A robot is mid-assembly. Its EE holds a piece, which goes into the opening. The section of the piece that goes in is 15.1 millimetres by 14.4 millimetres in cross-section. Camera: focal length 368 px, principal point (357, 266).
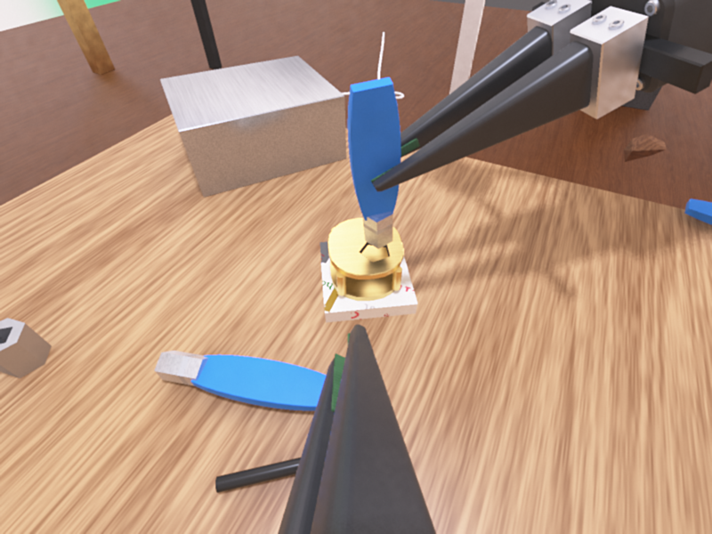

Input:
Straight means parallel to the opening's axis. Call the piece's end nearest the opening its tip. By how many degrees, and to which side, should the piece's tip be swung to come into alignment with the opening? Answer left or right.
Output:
4 degrees, left
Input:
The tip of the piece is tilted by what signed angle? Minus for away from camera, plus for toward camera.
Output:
-9°
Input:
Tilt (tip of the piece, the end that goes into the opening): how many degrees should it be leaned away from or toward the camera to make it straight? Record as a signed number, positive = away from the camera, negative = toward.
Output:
-9°
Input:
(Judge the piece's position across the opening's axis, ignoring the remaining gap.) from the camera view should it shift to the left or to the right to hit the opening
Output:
to the left
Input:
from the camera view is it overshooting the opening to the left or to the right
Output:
to the right
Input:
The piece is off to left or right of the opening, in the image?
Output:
Right
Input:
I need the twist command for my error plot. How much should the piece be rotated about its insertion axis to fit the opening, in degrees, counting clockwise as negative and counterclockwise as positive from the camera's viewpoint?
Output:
-6°
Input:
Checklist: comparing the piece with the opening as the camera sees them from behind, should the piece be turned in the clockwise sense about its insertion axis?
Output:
Yes
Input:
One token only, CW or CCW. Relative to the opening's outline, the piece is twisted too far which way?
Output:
CCW
